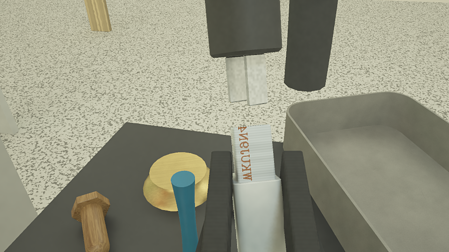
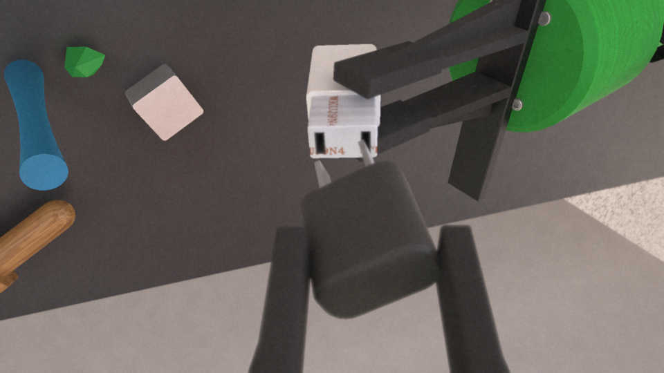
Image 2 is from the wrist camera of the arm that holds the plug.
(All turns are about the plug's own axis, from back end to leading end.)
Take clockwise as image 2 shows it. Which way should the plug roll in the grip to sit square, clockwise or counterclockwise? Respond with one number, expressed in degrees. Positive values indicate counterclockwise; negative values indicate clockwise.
-22

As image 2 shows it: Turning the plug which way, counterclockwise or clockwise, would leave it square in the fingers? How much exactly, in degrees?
Clockwise, 22°

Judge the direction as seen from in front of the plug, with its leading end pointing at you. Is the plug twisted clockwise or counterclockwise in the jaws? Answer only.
Clockwise
